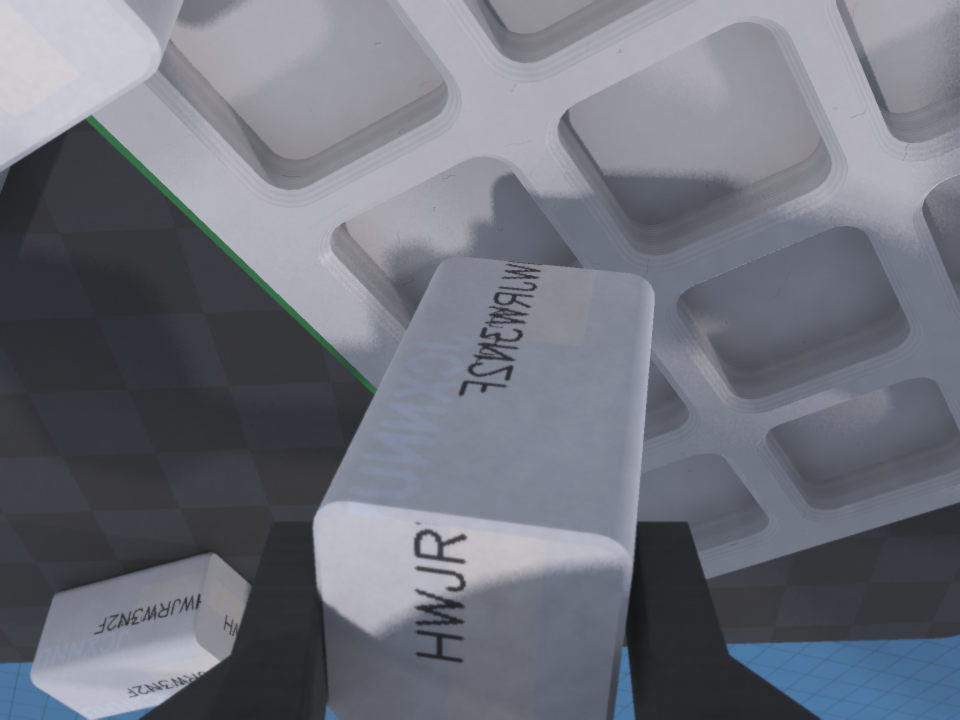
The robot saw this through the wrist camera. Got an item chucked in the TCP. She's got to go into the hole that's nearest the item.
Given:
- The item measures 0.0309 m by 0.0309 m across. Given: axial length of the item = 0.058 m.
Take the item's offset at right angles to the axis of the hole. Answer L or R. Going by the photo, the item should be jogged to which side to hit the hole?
L
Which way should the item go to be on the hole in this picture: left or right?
left
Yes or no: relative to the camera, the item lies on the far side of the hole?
No
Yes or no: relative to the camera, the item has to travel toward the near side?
No
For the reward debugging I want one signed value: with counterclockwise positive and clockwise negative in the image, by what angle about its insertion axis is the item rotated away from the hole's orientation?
-32°
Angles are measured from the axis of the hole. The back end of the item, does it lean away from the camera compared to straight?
No
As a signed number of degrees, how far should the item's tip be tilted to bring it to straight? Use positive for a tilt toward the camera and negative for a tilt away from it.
+17°
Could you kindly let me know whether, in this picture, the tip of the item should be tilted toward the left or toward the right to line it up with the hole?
The tip should be tilted toward the left.
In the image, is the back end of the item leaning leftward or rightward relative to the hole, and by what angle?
Leftward, 10°
